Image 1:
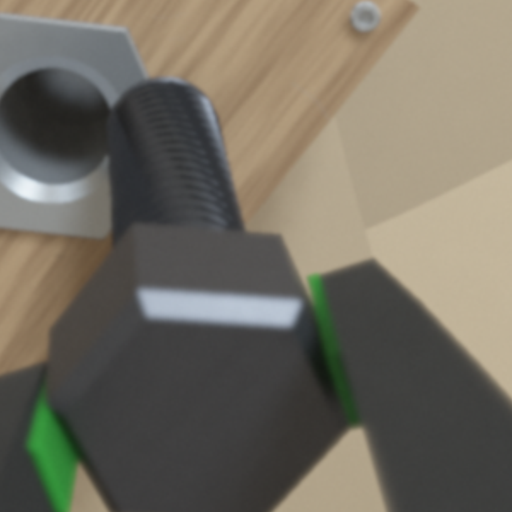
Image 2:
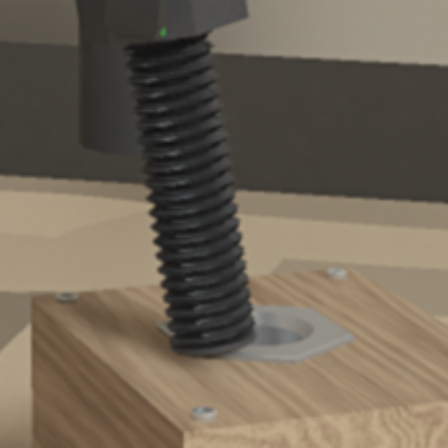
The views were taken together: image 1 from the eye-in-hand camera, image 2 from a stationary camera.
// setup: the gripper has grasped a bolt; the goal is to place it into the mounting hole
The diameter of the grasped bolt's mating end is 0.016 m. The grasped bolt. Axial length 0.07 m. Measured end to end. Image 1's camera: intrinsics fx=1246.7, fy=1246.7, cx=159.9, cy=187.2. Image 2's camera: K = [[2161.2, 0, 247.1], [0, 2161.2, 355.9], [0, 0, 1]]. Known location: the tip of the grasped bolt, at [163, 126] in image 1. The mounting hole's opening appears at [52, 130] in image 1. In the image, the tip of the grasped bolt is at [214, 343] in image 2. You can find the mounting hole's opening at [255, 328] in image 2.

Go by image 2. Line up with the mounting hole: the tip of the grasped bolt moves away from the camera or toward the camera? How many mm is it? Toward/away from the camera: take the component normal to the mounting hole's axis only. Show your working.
Image 2: tip at [214, 343], mounting hole at [255, 328]
Image 1: tip at [163, 126], mounting hole at [52, 130]
Let g be the gap along the axis, d the offset away from image 2's camera, and s the offset to the right in image 2
s ≈ -7.3 mm
In image 2 it looks -2.8 mm out along the axis: 0.96 g + 0.29 d = -2.8
In image 1 it looks -6.6 mm out along the axis: 0.26 g + 0.78 d - 0.56 s = -6.6
Solving: g = 1.4 mm, d = -14.2 mm
=> away, 14.2 mm
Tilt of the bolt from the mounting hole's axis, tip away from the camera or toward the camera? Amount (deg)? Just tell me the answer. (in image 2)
toward, 1°
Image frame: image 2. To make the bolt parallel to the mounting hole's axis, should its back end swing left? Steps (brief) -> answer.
Tip at [214, 343]
50 mm back along its center line: [170, 62]
If it were straight, that would be at [219, 60]
The difference has a component of 49.5 px left
At about 5.94 px/mm, that's 49.5 / 5.94 = 8.3 mm
Its back end leans asin(8.3 / 50) = 10° that way, so its tip points right
=> no
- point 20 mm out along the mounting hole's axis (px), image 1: [35, 168]
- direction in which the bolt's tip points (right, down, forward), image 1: [-0.05, -0.43, 0.90]
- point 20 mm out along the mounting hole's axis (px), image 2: [257, 221]
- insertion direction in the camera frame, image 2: [-0.02, 0.95, 0.30]
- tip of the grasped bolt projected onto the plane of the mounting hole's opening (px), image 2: [214, 351]
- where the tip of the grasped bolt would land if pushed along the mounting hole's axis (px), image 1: [163, 124]
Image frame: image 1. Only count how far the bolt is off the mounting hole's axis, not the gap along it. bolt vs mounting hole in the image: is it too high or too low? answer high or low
high
